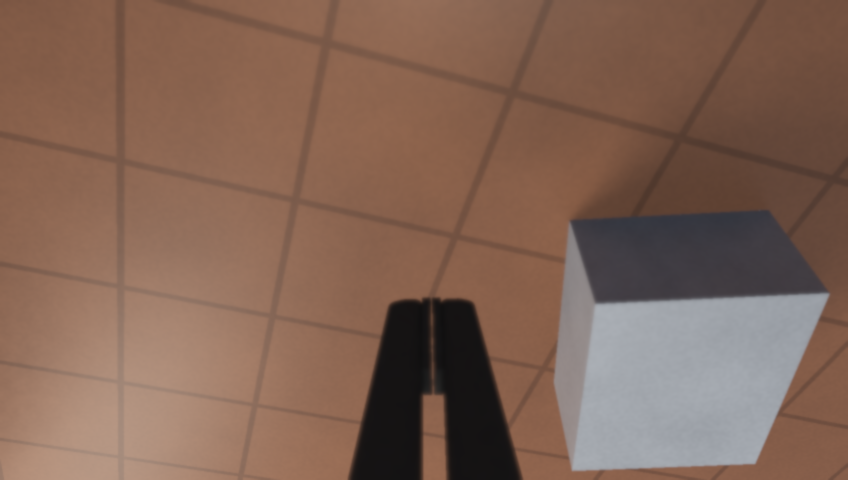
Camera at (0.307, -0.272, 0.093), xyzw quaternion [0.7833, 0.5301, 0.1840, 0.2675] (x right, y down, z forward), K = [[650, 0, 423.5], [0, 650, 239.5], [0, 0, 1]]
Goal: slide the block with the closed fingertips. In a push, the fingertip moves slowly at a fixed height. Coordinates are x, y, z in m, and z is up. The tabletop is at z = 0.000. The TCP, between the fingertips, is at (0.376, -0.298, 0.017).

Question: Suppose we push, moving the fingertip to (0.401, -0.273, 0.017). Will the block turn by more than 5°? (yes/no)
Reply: no
